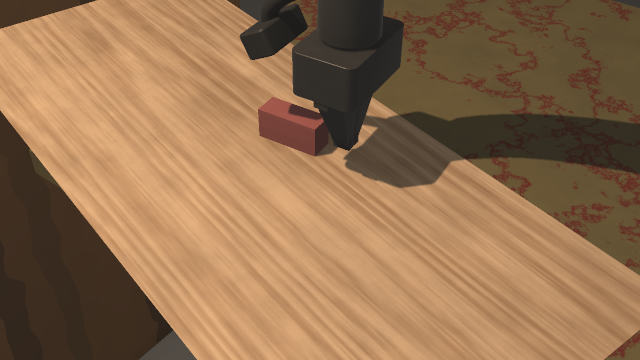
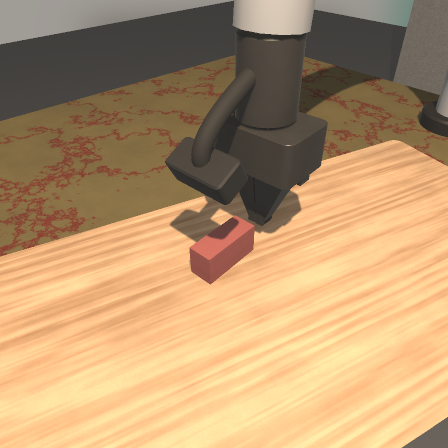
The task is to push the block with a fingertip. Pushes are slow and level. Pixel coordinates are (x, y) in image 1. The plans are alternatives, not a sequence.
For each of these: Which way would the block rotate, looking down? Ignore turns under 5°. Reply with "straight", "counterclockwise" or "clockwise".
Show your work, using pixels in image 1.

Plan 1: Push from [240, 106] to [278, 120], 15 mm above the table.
Center of mass: [293, 126]
The line of the push goes through the center of mass.
That leaves almost no lever to turn it.
Answer: straight

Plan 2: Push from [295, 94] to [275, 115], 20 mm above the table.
Center of mass: [293, 126]
Looking along the push, its line passes 19 mm right of the center of mass.
Pushing on the right turns it counterclockwise.
Answer: counterclockwise

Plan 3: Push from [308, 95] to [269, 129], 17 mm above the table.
Center of mass: [293, 126]
Looking along the push, its line passes 14 mm right of the center of mass.
Pushing on the right turns it counterclockwise.
Answer: counterclockwise

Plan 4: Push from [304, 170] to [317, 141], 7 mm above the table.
Center of mass: [293, 126]
Looking along the push, its line passes 24 mm right of the center of mass.
Pushing on the right turns it counterclockwise.
Answer: counterclockwise
